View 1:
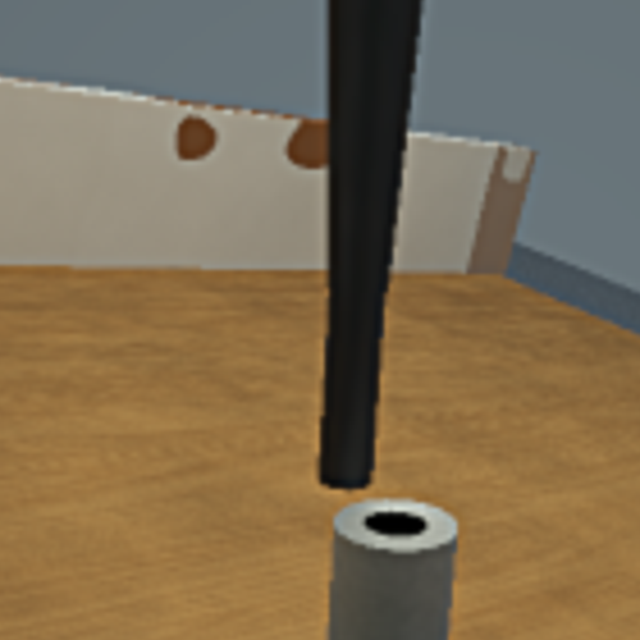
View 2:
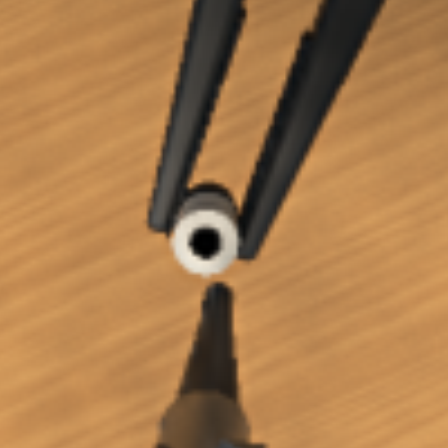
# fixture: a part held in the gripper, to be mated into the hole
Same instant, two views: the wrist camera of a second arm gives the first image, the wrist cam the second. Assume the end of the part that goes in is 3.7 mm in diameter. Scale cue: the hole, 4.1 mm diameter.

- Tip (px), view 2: (218, 296)
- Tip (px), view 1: (345, 482)
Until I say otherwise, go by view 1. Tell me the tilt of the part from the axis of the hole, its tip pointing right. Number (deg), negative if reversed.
0
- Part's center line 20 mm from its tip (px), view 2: (212, 353)
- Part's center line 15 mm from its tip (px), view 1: (359, 261)
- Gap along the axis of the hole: 0.3 mm
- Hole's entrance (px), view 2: (205, 242)
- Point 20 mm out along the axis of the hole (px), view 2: (202, 279)
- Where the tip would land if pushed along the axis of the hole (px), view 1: (344, 485)
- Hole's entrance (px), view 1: (396, 523)
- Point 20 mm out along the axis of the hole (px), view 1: (418, 210)
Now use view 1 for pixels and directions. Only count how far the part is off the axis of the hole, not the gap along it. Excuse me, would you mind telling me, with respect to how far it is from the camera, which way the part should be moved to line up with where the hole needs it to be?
Nearer the camera
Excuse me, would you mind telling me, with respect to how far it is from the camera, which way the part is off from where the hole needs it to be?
Too far from the camera
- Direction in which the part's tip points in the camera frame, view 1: [-0.08, 0.97, 0.24]
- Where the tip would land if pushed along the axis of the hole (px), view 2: (218, 296)
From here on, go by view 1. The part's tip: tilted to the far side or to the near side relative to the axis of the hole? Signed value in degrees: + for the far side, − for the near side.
-4
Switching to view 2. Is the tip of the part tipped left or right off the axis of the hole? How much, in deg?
2 deg right
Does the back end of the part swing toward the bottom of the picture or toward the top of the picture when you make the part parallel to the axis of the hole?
Up
